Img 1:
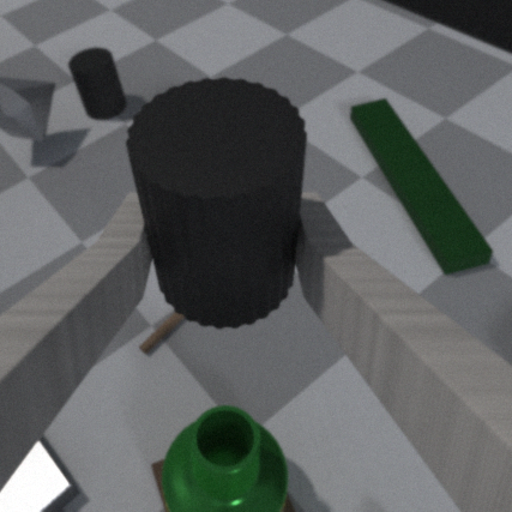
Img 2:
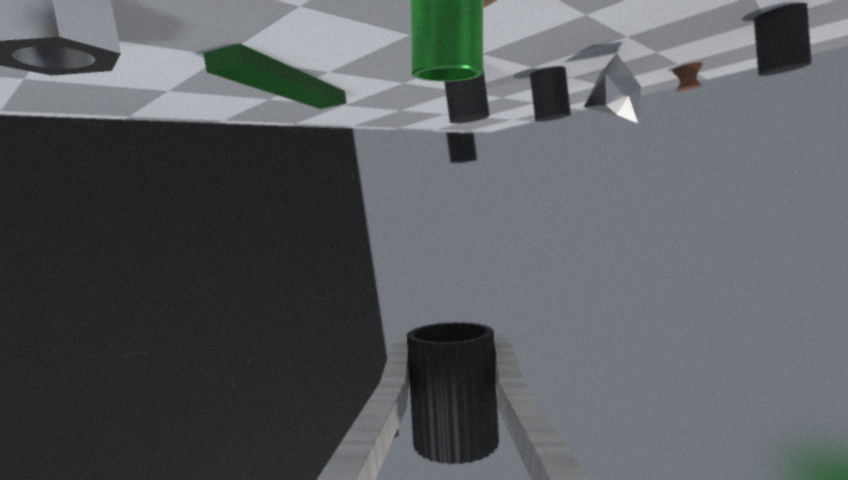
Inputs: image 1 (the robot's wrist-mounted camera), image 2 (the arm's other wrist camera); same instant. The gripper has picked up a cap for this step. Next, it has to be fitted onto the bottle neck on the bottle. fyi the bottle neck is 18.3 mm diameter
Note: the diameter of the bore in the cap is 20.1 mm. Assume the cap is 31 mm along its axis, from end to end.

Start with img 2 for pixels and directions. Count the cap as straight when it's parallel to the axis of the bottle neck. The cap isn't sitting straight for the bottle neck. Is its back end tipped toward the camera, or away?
Toward
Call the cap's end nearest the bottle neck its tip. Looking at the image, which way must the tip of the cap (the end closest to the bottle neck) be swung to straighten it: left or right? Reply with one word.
right
